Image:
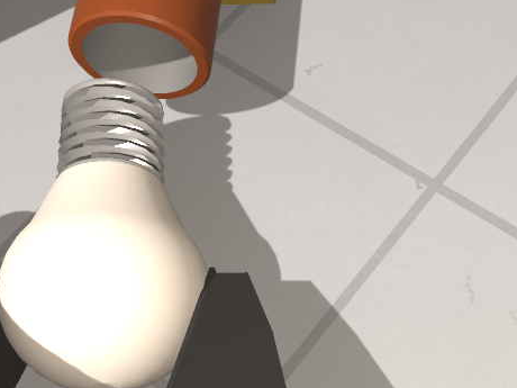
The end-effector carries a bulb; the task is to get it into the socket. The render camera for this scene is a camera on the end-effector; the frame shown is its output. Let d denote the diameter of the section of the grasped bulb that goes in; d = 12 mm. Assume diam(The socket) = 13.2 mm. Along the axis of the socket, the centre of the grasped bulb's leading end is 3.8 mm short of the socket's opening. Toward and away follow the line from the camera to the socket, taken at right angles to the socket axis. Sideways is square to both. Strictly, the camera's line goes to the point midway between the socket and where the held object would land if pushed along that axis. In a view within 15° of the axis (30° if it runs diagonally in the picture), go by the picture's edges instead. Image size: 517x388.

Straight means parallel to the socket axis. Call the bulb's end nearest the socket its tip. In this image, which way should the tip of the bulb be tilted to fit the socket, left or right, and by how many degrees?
Right, 7 degrees
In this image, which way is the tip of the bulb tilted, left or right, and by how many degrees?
Left, 7 degrees
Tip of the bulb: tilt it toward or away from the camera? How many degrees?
Toward, 4°
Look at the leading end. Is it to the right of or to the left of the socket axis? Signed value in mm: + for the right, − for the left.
-2
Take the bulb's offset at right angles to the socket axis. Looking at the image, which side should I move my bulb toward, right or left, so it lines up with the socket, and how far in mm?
Right, 2 mm
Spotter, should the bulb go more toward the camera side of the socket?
Yes
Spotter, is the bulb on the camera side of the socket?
No
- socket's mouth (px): [140, 60]
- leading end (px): [113, 106]
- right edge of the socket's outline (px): [196, 74]
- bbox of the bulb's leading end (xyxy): [62, 76, 163, 133]
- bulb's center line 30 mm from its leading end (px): [106, 331]
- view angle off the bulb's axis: 54 deg
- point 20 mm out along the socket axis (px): [113, 205]
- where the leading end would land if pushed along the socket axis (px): [118, 80]
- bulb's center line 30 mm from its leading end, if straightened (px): [68, 334]
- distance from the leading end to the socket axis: 6 mm
